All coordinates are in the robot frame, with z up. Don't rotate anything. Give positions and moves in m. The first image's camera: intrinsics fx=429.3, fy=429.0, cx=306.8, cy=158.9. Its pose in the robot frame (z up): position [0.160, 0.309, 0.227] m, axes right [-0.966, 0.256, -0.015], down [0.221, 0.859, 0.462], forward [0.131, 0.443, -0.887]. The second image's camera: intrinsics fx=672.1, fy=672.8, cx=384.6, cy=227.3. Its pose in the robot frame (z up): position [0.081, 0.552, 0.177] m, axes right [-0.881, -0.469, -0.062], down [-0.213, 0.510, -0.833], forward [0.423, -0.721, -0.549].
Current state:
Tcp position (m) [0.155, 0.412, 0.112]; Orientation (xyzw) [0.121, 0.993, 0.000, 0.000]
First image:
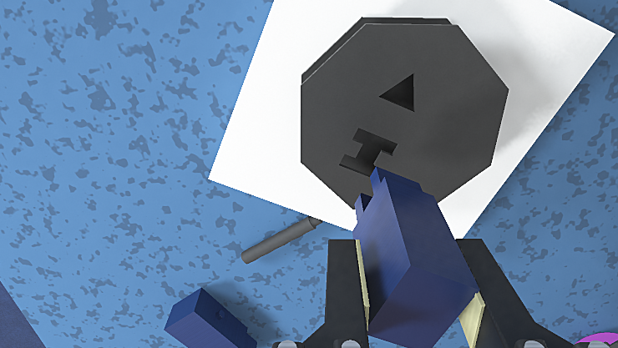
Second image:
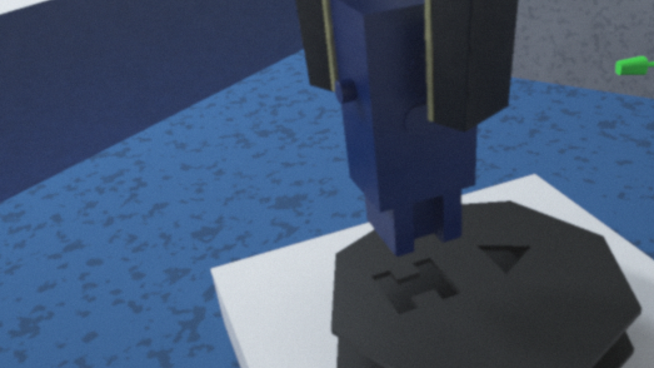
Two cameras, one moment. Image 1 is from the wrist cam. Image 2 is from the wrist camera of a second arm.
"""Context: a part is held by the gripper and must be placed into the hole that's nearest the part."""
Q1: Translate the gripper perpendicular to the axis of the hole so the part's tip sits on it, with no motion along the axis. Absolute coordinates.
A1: [0.158, 0.406, 0.112]
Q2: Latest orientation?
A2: [0.121, 0.993, 0.000, 0.000]
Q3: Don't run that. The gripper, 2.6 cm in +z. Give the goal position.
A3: [0.155, 0.412, 0.138]
